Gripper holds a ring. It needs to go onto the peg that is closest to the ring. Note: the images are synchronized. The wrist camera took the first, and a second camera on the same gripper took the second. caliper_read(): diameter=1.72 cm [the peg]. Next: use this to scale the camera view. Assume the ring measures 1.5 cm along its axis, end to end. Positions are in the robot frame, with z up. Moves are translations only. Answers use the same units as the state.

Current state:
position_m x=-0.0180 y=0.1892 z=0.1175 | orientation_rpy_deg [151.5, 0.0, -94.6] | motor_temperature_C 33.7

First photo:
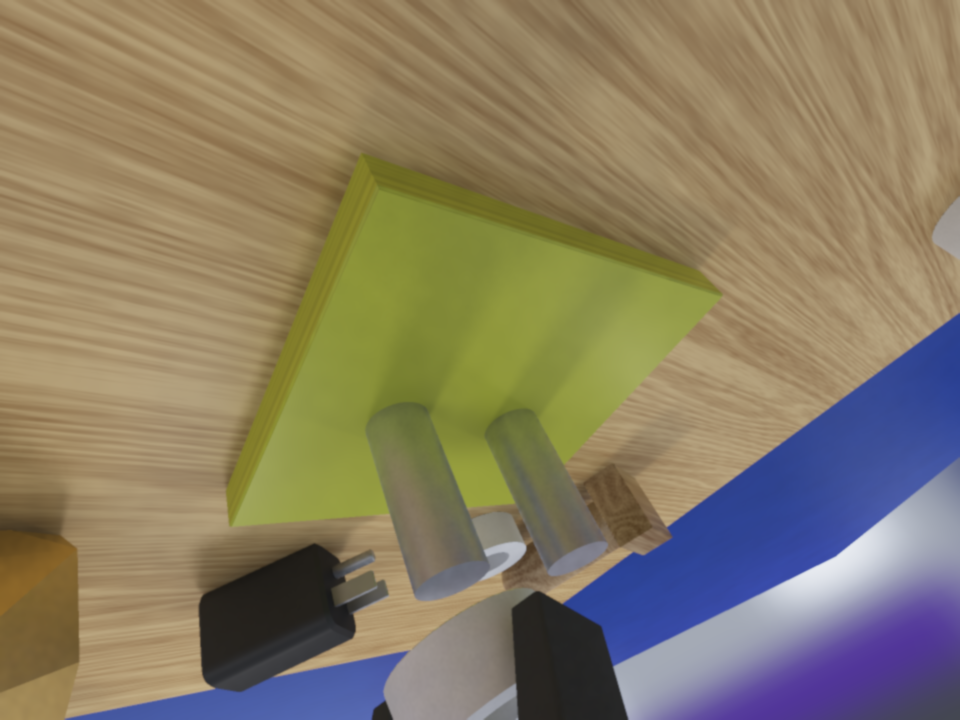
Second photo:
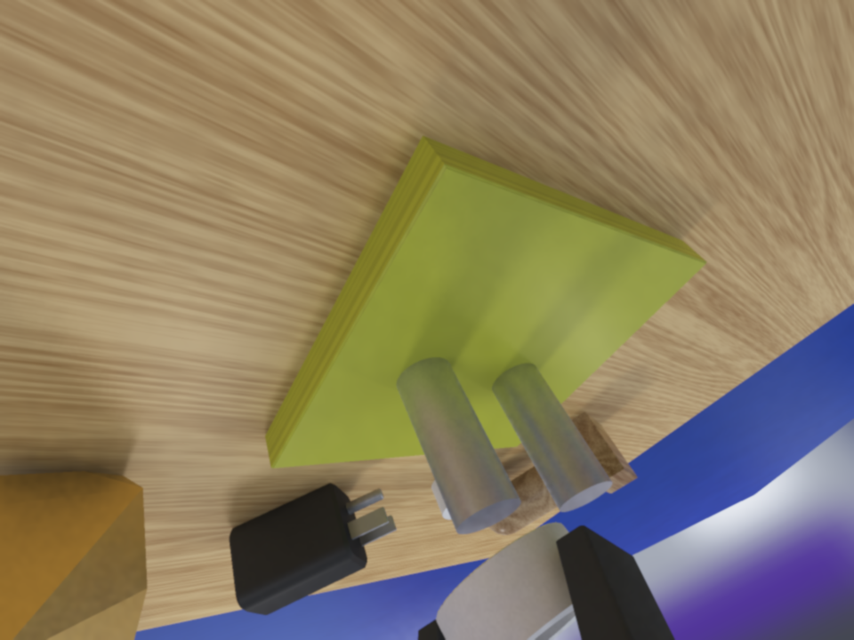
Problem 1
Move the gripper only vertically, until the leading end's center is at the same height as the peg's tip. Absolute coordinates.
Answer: x=-0.0180 y=0.1892 z=0.1063
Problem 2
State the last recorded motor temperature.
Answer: 33.7 C
